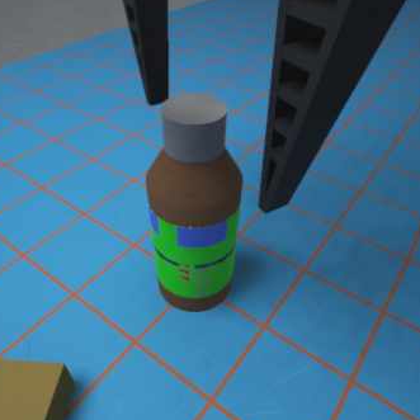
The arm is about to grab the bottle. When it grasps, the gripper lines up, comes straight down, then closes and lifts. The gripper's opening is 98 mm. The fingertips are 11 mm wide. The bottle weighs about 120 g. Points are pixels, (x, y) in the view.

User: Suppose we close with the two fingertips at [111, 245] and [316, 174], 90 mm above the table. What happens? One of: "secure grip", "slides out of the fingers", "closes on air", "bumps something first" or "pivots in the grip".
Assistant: closes on air
